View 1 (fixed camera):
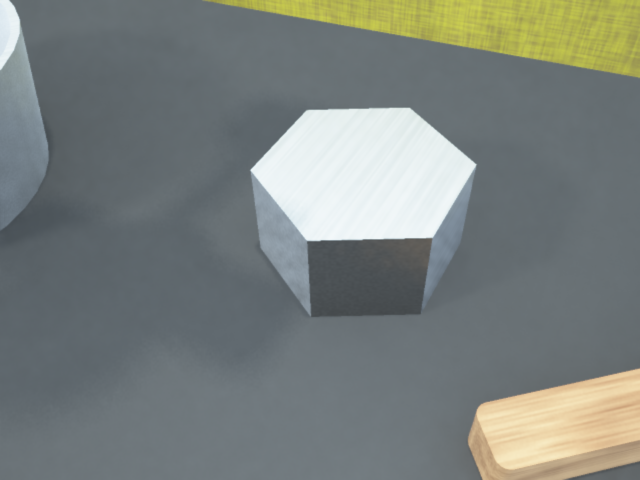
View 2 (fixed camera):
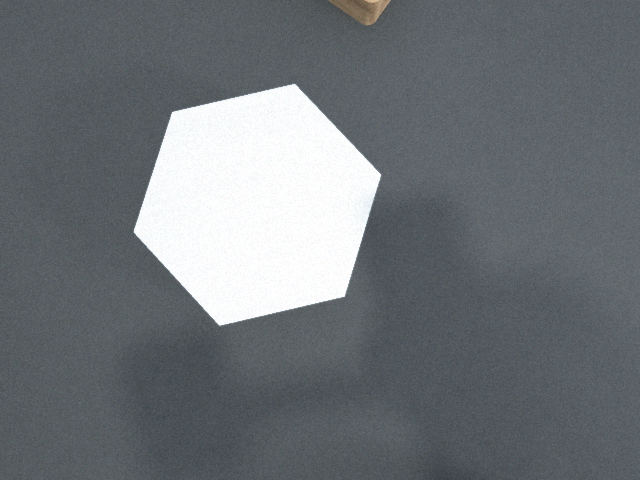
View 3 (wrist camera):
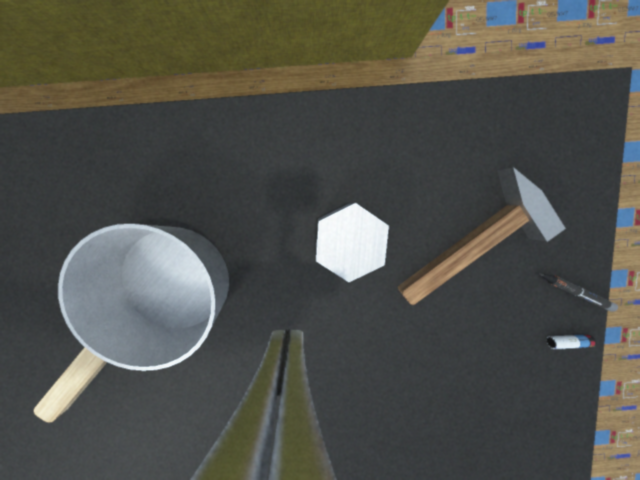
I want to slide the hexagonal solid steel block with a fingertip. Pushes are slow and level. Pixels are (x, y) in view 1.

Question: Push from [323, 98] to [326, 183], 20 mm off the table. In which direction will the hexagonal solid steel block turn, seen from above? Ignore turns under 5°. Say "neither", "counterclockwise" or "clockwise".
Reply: counterclockwise
